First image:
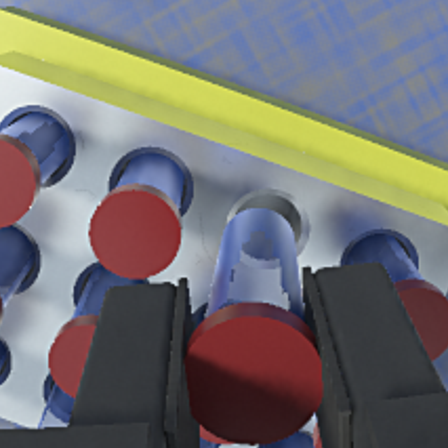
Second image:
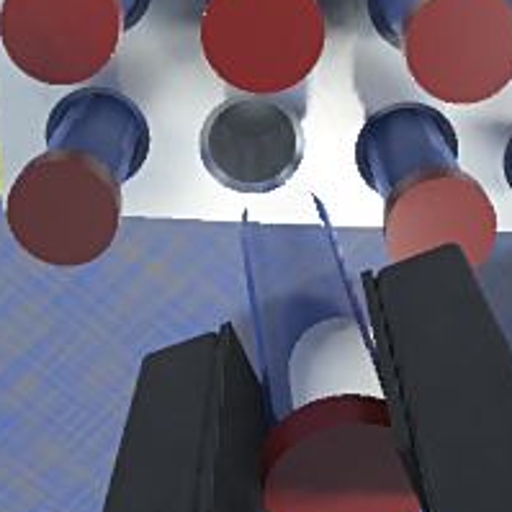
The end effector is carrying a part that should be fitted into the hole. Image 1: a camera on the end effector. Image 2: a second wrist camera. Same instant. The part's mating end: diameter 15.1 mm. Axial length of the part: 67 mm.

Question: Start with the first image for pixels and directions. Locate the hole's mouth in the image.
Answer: [267, 229]
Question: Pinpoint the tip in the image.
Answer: [258, 242]
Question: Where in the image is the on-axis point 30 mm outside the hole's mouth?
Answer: [276, 272]
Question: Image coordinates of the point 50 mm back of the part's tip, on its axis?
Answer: [254, 333]
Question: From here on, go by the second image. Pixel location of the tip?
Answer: [284, 223]
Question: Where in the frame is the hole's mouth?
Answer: [252, 144]
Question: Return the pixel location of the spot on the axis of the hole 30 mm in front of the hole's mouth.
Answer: [252, 205]
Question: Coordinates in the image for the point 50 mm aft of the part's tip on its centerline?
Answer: [326, 399]
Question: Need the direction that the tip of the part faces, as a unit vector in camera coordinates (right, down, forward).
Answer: [-0.11, -0.38, 0.92]
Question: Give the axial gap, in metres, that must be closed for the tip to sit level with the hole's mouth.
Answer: 0.0276 m
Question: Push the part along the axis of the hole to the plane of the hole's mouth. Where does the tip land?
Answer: [279, 166]
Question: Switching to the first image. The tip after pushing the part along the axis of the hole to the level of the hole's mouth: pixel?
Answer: [252, 207]
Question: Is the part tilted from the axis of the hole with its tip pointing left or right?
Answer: right
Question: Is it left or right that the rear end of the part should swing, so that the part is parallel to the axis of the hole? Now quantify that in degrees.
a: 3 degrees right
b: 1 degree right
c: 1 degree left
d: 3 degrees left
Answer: a
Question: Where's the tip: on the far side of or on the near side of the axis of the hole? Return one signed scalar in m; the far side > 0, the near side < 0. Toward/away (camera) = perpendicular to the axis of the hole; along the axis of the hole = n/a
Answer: -0.0063
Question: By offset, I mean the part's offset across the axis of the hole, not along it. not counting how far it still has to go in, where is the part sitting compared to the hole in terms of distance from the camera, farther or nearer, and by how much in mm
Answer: nearer, 6.3 mm
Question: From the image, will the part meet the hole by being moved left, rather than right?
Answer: No
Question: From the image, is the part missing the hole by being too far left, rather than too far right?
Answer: Yes
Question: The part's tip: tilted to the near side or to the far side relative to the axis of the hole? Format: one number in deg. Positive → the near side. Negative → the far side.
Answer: -3
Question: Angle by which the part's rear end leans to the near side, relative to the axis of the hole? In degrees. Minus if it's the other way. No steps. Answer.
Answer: +3
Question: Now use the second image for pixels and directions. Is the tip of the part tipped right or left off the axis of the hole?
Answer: left
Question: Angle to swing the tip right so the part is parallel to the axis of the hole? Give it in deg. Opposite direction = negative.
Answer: +4
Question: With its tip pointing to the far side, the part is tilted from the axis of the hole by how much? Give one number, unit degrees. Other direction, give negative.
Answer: -2
